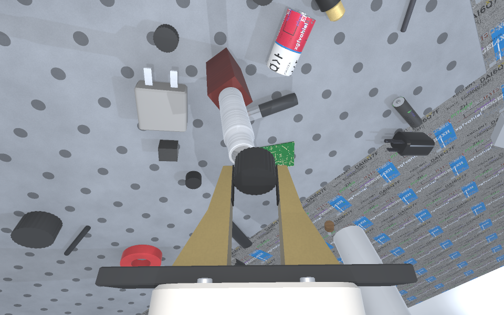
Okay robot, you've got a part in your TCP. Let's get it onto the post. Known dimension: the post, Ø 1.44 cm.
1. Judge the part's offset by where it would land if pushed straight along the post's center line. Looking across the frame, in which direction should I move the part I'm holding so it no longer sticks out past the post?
To the left.

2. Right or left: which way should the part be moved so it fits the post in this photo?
left

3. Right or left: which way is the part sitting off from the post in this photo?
right

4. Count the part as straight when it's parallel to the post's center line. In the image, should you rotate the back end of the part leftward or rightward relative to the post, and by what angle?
Rightward, 10°

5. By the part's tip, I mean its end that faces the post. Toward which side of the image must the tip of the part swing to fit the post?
Left

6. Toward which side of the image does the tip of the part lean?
Right

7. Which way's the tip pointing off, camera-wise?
Toward the camera.

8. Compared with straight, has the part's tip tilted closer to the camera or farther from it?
Closer to the camera.
